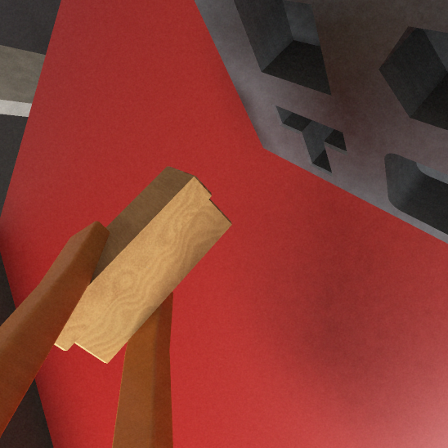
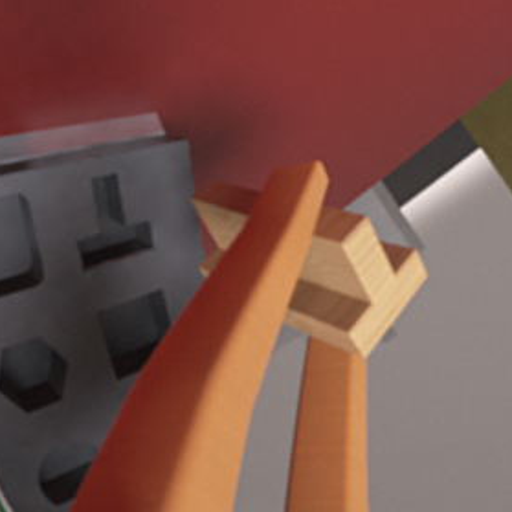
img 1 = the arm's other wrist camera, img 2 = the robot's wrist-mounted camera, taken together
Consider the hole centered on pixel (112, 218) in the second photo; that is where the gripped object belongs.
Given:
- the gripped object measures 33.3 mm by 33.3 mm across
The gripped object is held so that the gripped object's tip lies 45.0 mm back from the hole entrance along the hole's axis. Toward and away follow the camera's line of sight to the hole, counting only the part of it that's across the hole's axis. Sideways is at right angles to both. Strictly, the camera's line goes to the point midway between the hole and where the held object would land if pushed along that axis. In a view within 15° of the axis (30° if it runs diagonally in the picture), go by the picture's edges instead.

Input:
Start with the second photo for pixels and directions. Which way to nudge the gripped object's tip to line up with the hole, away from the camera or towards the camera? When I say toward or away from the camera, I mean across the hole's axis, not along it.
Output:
towards
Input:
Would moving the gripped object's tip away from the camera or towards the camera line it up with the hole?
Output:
towards
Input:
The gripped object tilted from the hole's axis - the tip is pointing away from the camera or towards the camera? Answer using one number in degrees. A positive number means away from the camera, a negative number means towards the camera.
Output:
0.6
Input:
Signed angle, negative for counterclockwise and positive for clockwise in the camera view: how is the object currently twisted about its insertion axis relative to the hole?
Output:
-23.7°
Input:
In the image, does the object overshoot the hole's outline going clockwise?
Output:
No.
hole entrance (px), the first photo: (313, 146)
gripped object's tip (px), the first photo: (205, 196)
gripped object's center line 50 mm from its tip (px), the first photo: (121, 284)
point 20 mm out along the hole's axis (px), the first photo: (283, 179)
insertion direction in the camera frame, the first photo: [0.67, -0.71, 0.23]
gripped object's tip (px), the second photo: (221, 225)
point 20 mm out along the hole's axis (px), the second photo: (132, 228)
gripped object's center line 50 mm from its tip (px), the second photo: (312, 256)
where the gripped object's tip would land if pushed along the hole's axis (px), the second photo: (164, 204)
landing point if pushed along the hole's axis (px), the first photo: (271, 126)
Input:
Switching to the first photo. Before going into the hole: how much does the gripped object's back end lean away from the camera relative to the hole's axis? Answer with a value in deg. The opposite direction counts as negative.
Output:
-0.5
